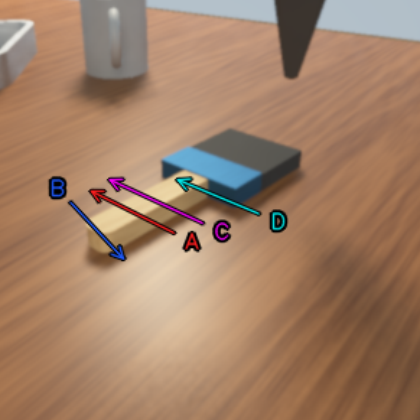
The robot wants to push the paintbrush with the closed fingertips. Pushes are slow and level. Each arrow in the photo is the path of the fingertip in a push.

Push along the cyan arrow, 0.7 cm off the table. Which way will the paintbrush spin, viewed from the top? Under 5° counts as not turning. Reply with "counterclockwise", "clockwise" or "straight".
clockwise
